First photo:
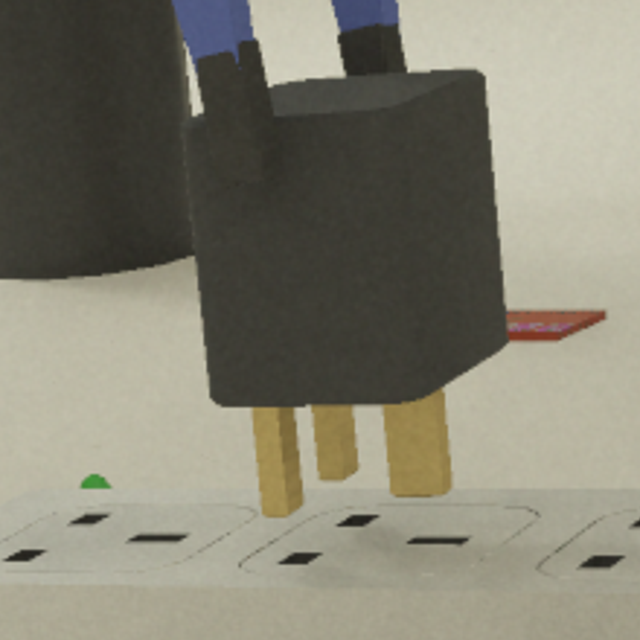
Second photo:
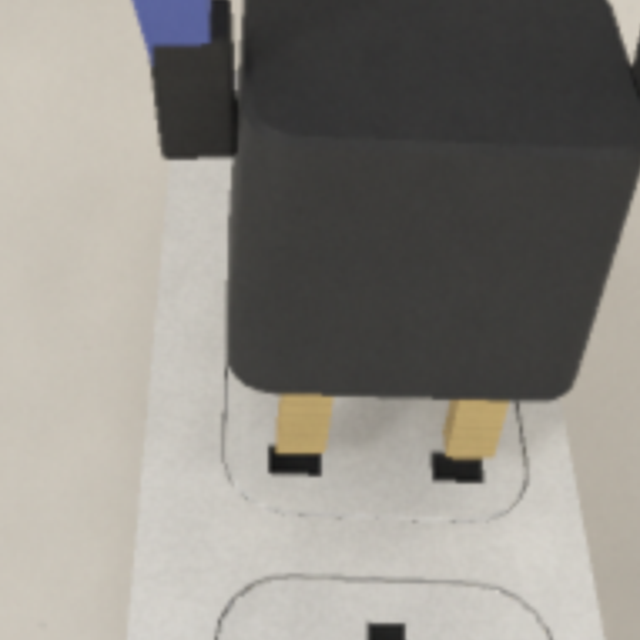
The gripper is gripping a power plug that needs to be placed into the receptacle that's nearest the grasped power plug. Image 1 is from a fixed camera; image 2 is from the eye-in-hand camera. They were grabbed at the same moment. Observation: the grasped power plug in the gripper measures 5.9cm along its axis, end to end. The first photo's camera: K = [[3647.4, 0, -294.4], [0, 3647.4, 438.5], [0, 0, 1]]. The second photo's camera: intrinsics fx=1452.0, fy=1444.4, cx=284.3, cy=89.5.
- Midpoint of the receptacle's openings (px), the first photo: (390, 539)
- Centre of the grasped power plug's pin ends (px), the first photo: (373, 494)
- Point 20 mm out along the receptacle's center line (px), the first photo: (377, 406)
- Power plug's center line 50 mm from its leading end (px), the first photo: (340, 155)
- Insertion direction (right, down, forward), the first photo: [0.13, 0.97, 0.19]
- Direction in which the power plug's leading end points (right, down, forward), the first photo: [0.13, 0.97, 0.19]
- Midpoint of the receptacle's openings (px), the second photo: (372, 407)
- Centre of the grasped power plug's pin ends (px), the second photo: (379, 387)
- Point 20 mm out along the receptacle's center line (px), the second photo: (390, 311)
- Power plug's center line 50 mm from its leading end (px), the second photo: (429, 108)
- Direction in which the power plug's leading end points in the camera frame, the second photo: [-0.07, 0.77, 0.64]
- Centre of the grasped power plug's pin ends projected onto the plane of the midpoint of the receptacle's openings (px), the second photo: (373, 418)
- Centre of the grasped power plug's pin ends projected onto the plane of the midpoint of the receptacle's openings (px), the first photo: (377, 539)
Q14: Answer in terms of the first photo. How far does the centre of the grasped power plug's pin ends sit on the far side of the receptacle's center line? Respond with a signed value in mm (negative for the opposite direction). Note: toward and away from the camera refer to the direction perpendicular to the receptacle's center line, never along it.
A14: 1
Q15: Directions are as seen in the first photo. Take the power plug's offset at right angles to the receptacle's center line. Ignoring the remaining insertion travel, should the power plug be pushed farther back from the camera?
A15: No.
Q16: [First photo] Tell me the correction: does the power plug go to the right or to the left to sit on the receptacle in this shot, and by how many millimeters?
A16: To the right, 2 millimeters
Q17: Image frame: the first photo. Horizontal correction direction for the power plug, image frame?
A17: right
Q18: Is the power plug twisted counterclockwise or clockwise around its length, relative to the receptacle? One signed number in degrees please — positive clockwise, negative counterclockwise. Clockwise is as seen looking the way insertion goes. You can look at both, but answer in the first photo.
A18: -1
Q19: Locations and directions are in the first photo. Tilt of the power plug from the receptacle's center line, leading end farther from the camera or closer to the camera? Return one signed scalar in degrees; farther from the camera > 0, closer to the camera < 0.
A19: 0
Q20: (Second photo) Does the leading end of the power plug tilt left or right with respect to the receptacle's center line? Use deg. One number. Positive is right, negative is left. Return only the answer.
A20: 0
